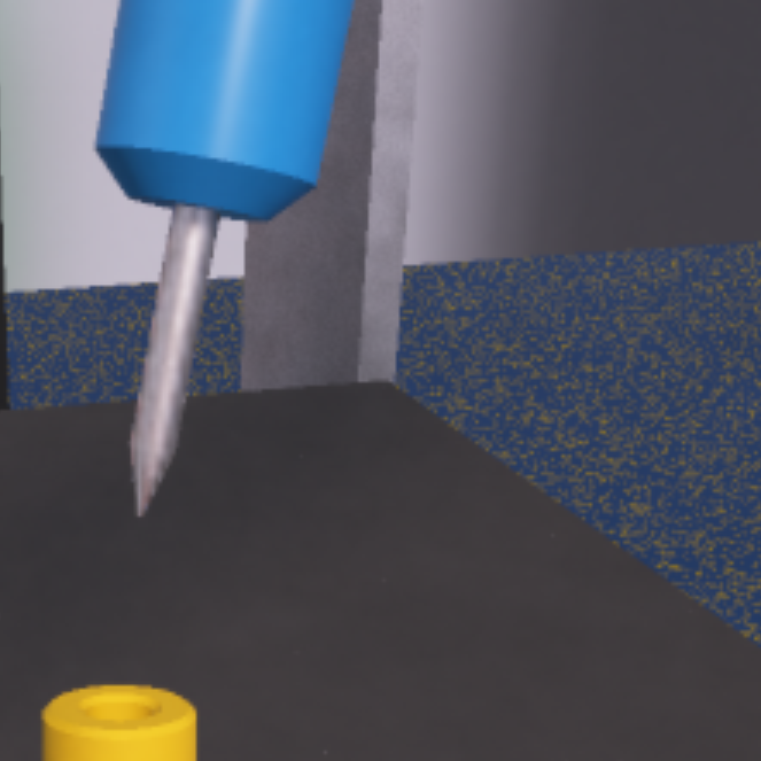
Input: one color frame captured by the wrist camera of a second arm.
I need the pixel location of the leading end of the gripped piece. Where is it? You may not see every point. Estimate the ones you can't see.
[139, 516]

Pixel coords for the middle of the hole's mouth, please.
[119, 706]

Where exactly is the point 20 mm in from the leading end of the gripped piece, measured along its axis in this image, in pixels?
[213, 122]

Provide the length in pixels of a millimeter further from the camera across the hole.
5.8

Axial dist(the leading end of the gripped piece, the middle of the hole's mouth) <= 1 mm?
No

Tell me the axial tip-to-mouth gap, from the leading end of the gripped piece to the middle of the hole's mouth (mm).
10.5 mm

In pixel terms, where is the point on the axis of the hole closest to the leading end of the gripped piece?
[119, 517]

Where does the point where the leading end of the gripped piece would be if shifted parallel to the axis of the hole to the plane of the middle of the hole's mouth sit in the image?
[138, 704]

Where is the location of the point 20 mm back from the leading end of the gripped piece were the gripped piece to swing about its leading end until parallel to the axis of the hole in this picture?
[142, 113]

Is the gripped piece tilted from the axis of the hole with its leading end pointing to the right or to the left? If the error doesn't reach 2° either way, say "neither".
Left

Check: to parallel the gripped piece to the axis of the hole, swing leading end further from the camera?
Yes

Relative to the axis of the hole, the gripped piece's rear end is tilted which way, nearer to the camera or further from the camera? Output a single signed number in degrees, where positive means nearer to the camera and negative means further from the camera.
-5
